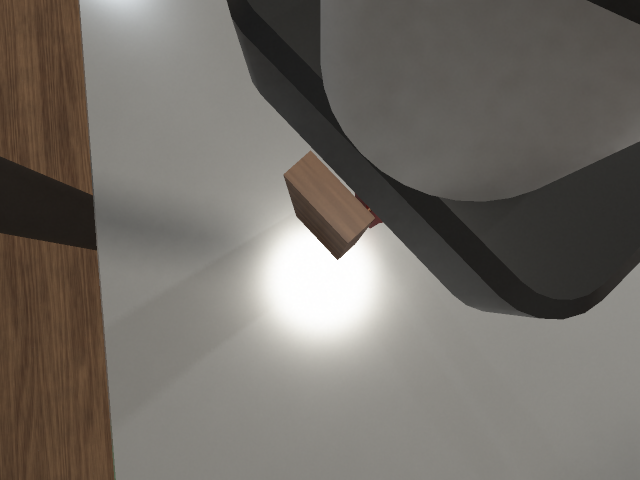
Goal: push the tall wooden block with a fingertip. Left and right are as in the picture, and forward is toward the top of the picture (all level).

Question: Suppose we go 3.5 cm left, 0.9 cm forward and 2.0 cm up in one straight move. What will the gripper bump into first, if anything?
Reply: The tall wooden block
